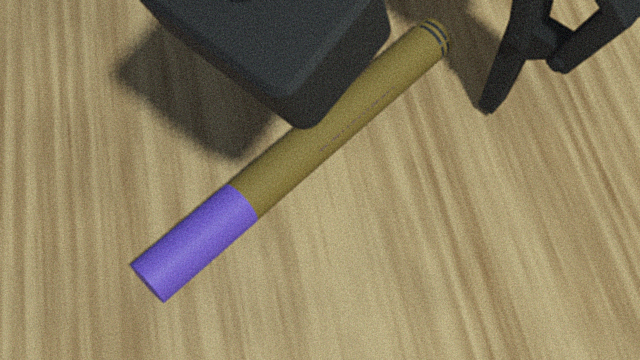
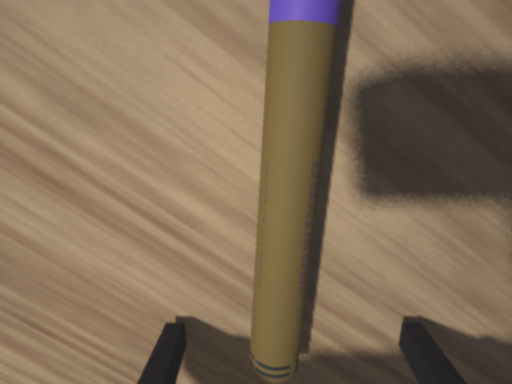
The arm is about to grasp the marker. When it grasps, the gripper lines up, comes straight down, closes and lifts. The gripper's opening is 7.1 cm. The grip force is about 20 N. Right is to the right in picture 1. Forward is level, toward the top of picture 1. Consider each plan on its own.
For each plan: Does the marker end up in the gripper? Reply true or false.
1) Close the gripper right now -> true
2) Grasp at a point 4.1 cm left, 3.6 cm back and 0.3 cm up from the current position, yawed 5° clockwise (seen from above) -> true
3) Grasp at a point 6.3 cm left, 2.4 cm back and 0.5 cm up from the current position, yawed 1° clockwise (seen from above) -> false
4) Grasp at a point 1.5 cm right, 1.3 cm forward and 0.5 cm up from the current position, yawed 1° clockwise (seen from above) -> false
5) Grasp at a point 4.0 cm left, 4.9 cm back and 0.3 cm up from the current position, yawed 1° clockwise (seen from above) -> true
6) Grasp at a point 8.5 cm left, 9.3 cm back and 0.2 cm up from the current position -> true
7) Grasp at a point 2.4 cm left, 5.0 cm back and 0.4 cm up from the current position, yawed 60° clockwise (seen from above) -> false
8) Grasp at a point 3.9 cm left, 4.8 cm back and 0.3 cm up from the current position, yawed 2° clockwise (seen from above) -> true
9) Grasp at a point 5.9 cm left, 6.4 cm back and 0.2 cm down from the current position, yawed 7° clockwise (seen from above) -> true
